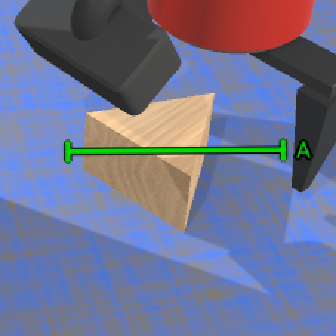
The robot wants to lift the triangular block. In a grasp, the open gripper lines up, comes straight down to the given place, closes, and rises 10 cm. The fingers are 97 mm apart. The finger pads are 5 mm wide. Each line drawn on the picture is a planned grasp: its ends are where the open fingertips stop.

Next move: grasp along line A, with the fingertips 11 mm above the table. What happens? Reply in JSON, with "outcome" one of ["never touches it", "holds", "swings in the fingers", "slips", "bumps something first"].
{"outcome": "holds"}
